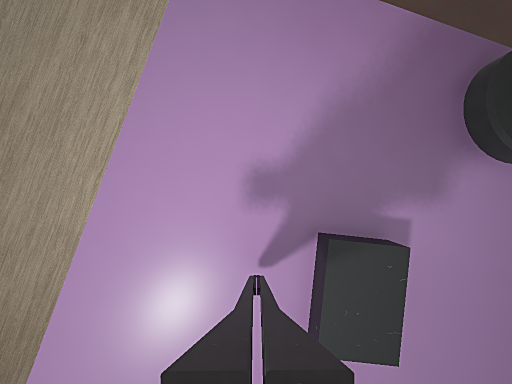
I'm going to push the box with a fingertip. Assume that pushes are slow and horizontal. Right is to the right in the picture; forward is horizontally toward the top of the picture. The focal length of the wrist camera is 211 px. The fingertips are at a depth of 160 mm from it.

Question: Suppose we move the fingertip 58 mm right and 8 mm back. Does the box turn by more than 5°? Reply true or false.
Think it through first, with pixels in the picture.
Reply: The push goes from (256, 278) to (333, 289).
In the picture, it goes mostly right.
The center of mass is at (355, 293).
The push's line passes through the center of mass.
Pushing right, through the center of mass, slides it with almost no turn.
Answer: false
